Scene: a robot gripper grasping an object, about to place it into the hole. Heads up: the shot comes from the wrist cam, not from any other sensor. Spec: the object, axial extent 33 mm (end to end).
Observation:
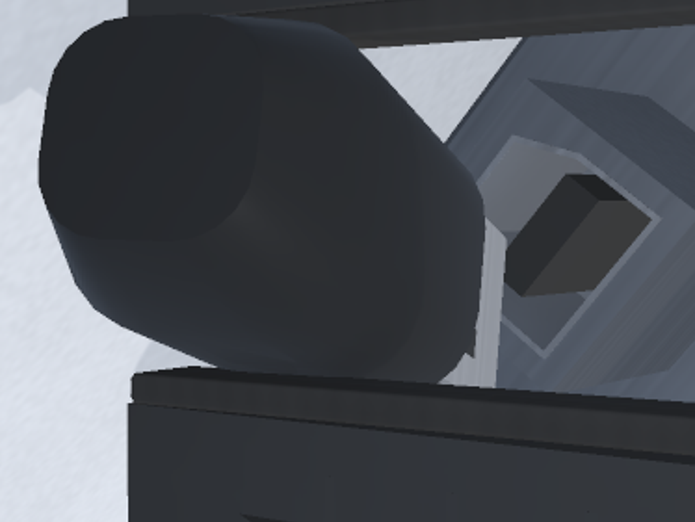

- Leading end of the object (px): (423, 319)
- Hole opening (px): (537, 235)
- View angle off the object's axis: 18°
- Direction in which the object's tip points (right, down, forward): [0.47, 0.23, 0.85]
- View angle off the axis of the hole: 23°
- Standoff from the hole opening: 8.5 mm
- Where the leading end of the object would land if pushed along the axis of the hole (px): (498, 311)
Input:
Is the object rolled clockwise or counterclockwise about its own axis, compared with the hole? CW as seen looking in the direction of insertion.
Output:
Counterclockwise
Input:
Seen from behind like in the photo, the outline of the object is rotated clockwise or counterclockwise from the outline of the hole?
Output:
counterclockwise
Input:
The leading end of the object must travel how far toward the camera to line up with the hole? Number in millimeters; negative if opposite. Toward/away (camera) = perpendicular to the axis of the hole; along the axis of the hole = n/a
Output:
2.4
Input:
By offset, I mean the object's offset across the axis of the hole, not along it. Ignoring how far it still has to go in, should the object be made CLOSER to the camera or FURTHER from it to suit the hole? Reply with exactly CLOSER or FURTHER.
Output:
CLOSER
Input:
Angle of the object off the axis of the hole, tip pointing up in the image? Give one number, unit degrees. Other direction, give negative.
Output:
-12
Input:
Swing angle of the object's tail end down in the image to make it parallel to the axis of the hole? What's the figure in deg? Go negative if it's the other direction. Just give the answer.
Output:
12
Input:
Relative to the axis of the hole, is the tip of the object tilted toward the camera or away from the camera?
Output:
Away
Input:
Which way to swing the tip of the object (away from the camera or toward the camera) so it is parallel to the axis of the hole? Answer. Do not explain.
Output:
Toward
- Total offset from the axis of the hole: 4.4 mm
